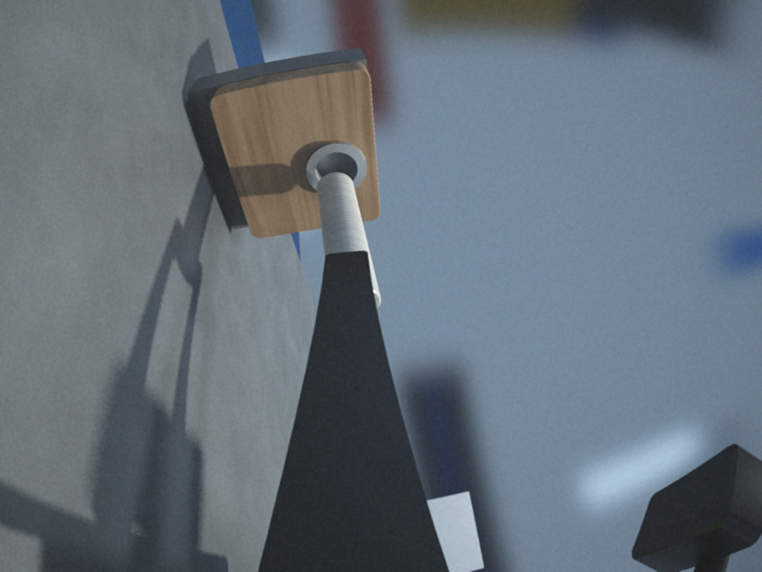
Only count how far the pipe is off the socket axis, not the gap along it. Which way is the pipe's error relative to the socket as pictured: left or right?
Left

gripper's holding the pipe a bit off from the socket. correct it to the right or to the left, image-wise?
to the right

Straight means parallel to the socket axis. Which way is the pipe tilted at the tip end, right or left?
Left

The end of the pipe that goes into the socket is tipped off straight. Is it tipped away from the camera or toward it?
toward

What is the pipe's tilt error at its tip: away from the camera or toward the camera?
The tip is off by 2° toward the camera.

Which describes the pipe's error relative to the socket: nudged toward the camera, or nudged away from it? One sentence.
It's nudged away from the camera.

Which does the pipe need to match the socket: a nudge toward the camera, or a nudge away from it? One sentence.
It needs a nudge toward the camera.

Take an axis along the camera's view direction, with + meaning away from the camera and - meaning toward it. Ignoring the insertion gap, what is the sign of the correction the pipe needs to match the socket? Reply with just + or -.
-
